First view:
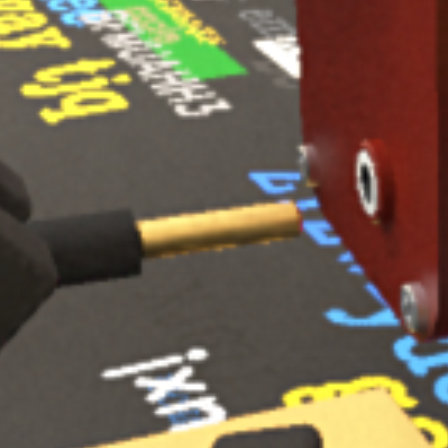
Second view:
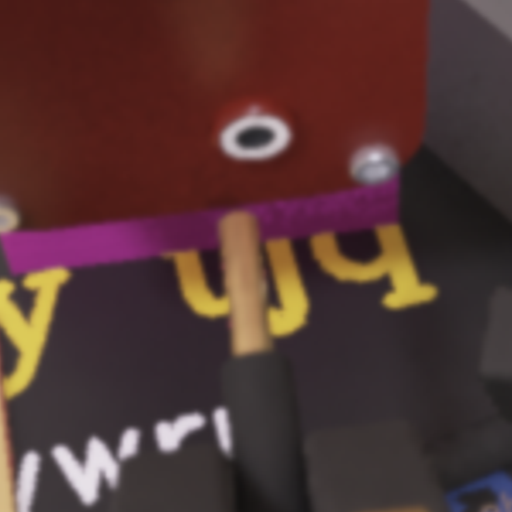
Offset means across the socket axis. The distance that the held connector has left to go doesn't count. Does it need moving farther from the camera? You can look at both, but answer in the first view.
No.

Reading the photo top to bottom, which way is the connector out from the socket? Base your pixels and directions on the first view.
Toward the bottom

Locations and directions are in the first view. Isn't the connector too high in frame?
No

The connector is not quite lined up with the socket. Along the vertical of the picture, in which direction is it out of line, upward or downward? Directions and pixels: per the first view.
Downward
